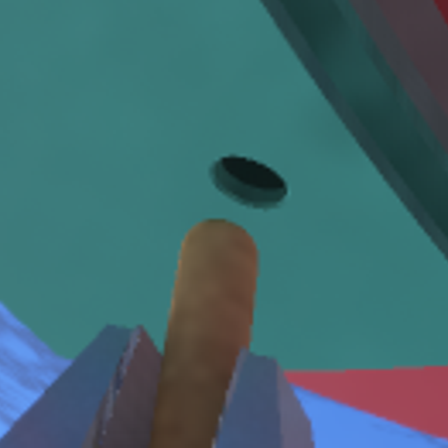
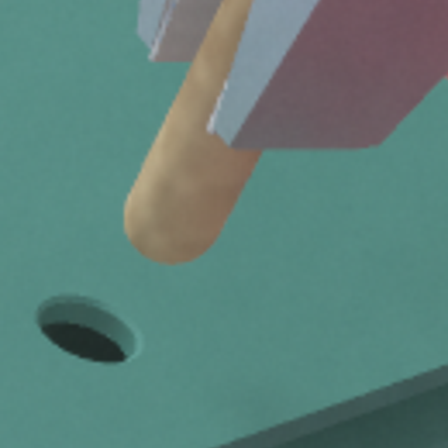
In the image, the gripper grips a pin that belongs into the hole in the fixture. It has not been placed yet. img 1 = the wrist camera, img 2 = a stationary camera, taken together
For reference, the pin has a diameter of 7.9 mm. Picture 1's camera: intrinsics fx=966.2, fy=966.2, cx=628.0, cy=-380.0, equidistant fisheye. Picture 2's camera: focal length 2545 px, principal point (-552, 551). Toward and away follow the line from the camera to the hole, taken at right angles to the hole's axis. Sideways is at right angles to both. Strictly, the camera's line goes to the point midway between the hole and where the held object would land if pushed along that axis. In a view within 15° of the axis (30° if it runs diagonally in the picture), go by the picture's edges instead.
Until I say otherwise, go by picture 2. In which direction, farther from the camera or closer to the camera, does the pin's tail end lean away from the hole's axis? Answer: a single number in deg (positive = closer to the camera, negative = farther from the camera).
+8

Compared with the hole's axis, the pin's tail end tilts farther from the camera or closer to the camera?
Closer

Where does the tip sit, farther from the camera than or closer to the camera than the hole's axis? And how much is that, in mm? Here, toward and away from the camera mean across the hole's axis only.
Farther, 2 mm

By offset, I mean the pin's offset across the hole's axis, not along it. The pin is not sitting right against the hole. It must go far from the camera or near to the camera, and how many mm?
Near to the camera, by 2 mm.

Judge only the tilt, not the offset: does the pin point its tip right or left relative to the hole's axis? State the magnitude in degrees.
Left, 3°

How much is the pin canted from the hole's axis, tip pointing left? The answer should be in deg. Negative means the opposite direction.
+3
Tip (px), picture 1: (224, 225)
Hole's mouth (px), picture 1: (249, 183)
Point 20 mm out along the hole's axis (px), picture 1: (197, 329)
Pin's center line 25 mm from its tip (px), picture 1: (195, 442)
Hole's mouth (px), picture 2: (89, 328)
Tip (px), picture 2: (156, 250)
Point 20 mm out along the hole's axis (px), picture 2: (171, 129)
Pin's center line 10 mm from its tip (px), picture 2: (201, 160)
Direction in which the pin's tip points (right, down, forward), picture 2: [-0.15, 0.63, 0.77]
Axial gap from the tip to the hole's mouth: 8 mm
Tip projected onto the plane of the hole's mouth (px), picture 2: (122, 330)
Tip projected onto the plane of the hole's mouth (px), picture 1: (246, 167)

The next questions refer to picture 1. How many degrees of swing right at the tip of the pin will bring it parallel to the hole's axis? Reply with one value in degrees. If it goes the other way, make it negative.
+9

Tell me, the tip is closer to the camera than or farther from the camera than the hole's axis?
Closer

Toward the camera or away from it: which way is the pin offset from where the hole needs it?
Toward
